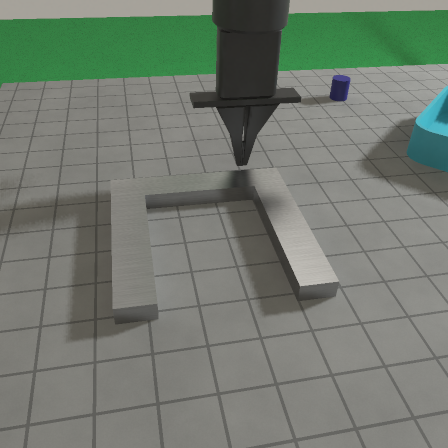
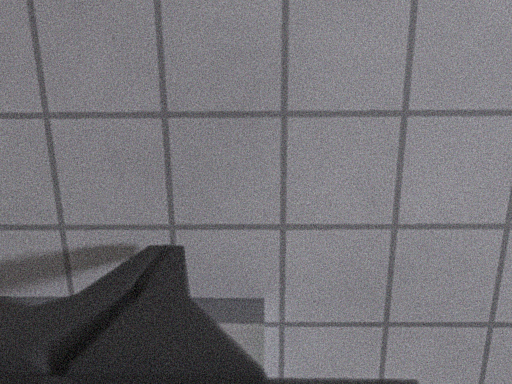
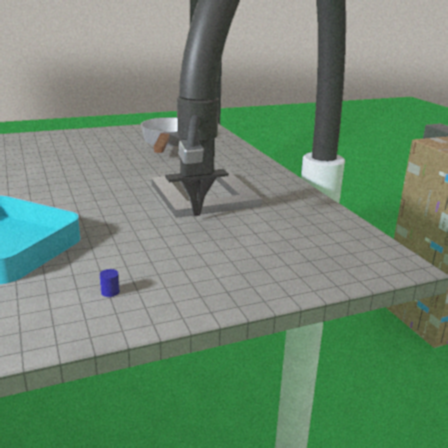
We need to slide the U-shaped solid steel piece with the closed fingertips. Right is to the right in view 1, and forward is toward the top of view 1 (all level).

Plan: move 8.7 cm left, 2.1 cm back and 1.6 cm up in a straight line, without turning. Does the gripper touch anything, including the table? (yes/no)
no
